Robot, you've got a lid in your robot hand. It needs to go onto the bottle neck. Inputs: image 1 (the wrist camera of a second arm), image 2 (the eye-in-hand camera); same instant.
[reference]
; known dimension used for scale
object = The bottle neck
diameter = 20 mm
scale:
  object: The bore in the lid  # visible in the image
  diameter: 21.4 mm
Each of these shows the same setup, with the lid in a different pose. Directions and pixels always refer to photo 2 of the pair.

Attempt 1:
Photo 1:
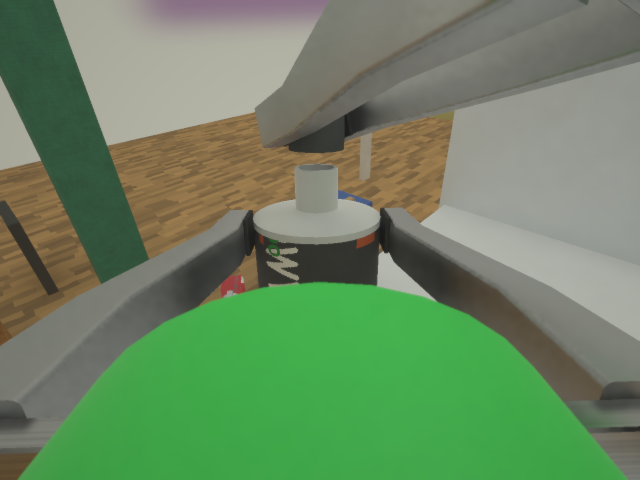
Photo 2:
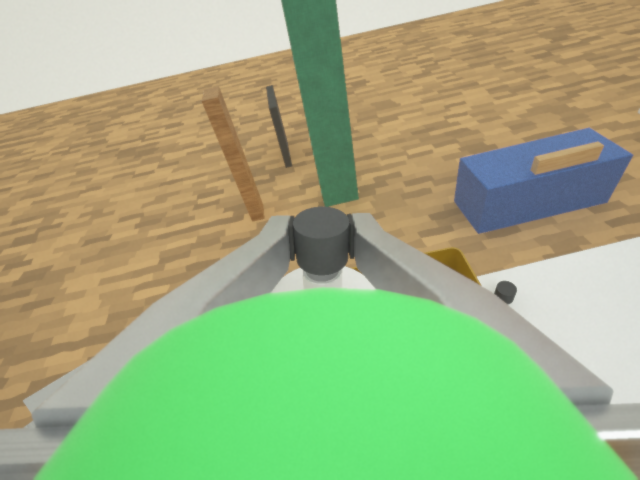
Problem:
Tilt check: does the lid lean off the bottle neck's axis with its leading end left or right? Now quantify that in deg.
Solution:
0°
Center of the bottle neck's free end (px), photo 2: x=322, y=269
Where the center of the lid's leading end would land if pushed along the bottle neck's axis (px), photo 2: x=322, y=269
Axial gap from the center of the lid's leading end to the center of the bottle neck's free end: 7.9 mm

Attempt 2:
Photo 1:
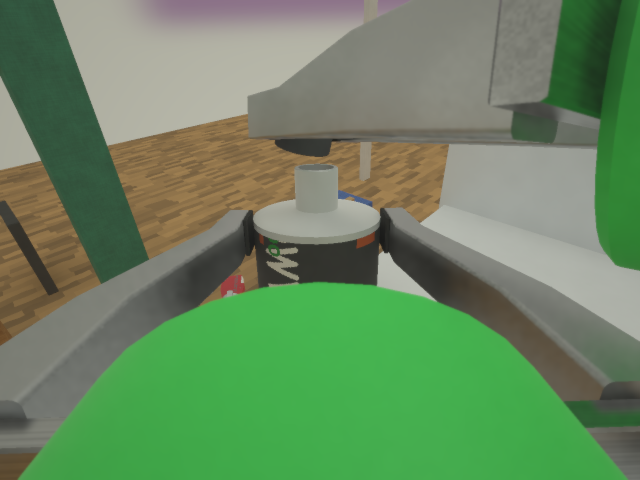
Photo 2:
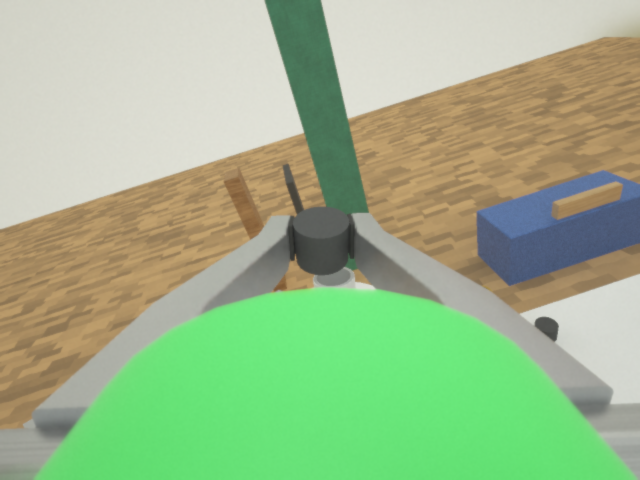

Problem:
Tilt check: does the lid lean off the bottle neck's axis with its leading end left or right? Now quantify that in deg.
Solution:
5° left
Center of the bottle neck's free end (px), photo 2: x=333, y=276
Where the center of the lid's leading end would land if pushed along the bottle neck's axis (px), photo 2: x=324, y=272
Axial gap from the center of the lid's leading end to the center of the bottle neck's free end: 8.3 mm

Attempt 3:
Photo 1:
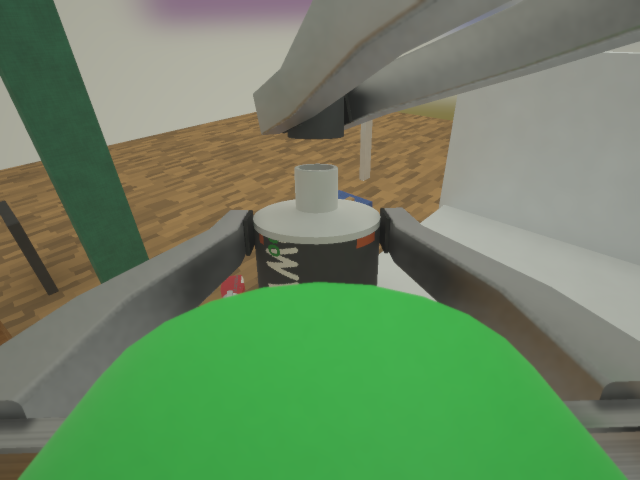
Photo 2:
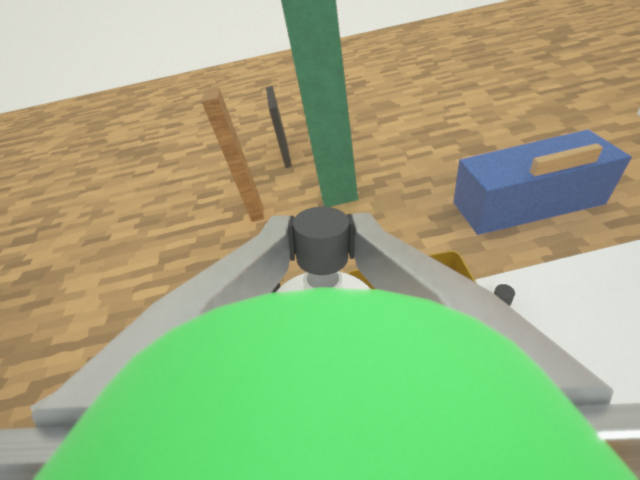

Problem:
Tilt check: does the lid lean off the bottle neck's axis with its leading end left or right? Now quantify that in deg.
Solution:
0°
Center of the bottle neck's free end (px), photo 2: x=322, y=278
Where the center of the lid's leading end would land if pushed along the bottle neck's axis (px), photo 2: x=322, y=278
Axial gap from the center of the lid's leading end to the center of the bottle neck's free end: 13.4 mm

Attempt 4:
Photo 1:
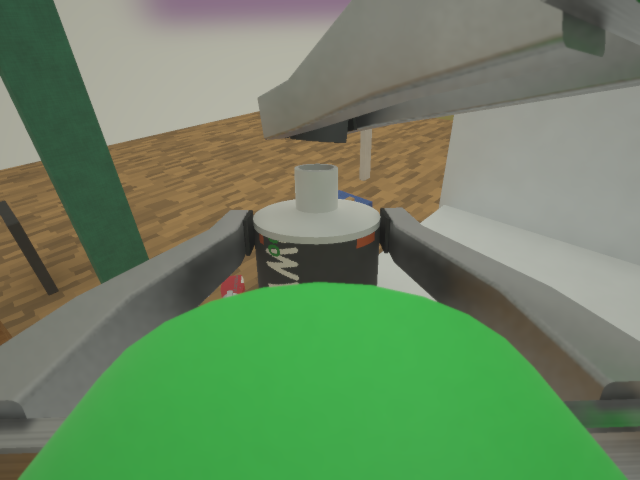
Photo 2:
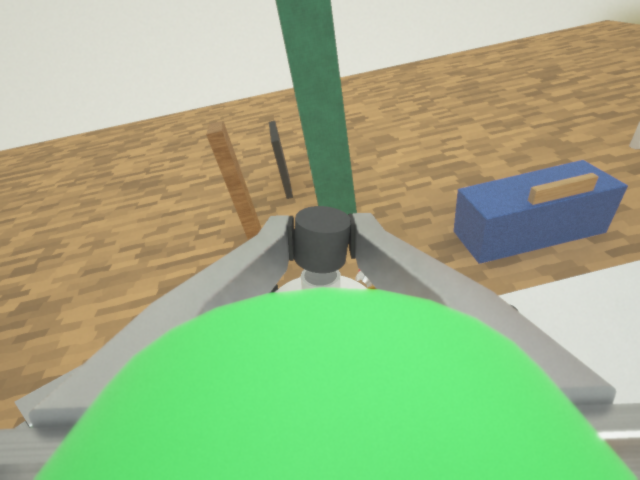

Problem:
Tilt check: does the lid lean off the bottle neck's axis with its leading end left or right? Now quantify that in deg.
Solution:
6° left
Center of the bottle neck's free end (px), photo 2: x=320, y=274
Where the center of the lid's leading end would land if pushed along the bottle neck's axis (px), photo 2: x=320, y=277
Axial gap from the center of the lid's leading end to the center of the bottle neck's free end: 11.8 mm
